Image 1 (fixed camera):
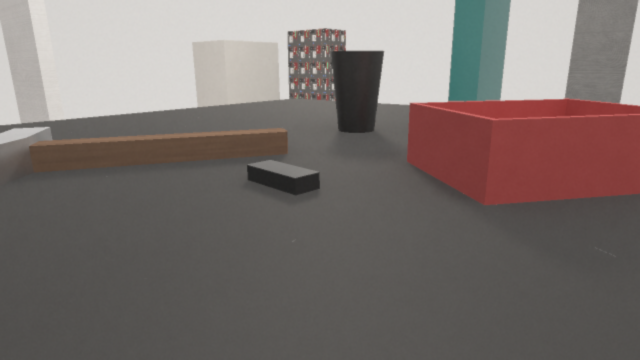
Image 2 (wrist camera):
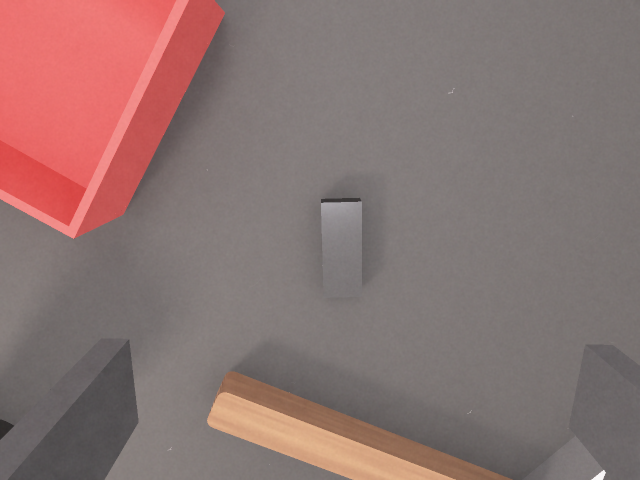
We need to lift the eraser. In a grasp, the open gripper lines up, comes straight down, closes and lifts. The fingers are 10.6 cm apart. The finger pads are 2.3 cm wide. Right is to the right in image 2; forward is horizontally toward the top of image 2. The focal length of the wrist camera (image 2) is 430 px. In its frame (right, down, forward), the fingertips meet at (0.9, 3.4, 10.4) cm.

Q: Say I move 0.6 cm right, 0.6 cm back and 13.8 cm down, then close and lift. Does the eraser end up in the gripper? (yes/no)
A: yes

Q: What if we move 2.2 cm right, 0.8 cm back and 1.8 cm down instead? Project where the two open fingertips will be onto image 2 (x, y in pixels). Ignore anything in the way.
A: (242, 364) and (610, 369)

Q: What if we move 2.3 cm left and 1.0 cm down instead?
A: (62, 357) and (465, 362)
